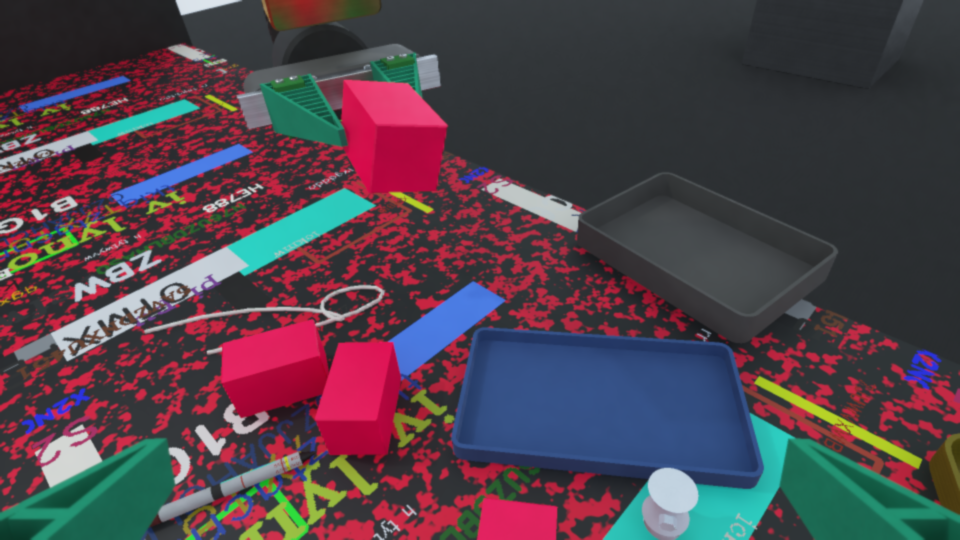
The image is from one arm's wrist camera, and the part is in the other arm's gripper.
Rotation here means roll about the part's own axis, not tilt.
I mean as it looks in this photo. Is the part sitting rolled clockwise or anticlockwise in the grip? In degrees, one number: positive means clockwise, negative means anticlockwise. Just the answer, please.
15.2
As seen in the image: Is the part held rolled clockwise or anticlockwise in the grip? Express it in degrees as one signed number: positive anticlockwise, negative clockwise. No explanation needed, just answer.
-15.2
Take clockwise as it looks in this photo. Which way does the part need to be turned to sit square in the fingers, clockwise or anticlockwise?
Anticlockwise
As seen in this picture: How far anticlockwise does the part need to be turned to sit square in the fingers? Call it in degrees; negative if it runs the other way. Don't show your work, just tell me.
15.2
